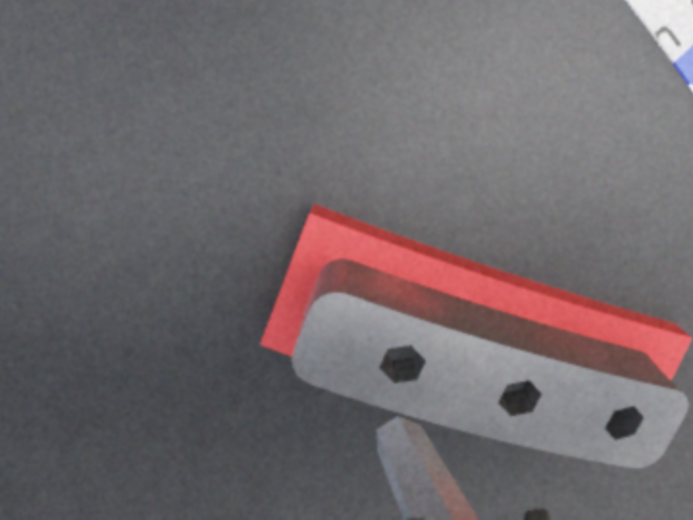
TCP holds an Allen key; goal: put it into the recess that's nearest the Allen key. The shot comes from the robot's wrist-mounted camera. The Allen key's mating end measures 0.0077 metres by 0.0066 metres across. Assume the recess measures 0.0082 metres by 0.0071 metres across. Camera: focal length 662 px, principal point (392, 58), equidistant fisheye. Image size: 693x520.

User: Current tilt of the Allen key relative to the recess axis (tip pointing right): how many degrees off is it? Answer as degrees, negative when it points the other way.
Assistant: -9
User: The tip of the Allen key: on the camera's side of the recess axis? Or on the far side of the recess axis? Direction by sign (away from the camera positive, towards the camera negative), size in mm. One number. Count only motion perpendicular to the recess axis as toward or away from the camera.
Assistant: 3.5
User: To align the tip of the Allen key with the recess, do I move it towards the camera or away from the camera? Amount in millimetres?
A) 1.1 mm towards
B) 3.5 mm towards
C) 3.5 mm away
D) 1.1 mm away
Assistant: B
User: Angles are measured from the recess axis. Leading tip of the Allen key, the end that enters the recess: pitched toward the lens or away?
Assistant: Away
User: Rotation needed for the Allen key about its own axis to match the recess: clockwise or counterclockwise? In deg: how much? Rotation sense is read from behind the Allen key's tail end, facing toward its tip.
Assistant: 23 degrees clockwise
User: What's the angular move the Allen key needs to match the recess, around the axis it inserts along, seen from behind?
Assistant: 23 degrees clockwise
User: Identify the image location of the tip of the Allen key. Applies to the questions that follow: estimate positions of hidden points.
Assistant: (398, 437)
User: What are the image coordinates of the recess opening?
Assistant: (402, 364)
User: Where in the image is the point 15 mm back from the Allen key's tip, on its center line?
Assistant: (419, 479)
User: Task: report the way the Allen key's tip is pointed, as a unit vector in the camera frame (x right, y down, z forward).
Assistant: [-0.17, 0.17, 0.97]
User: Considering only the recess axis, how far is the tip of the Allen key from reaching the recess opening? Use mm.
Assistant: 18.0 mm
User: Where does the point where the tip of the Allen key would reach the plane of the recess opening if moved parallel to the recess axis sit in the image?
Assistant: (395, 382)
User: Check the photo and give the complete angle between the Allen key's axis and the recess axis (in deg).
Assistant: 13
